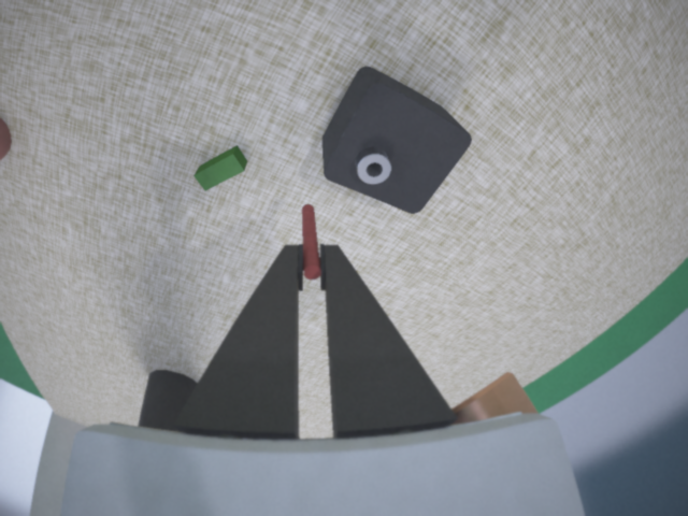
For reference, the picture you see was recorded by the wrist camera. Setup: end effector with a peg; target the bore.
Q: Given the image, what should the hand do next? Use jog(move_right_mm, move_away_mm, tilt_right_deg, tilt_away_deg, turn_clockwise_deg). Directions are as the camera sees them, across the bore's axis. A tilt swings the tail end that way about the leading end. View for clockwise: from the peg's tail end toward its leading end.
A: jog(34.6, -13.9, -4, 11, 0)

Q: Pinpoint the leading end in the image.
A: [308, 209]

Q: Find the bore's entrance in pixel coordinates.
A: [374, 169]

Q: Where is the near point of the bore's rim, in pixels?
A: [374, 162]

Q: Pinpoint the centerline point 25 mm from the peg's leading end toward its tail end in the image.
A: [309, 233]

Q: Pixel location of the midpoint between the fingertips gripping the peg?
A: [311, 253]

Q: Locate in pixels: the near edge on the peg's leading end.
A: [306, 204]

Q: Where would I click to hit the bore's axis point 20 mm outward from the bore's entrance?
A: [381, 191]

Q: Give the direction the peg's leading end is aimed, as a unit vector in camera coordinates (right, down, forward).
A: [-0.12, -0.53, 0.84]

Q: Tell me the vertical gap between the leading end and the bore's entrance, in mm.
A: 6.6
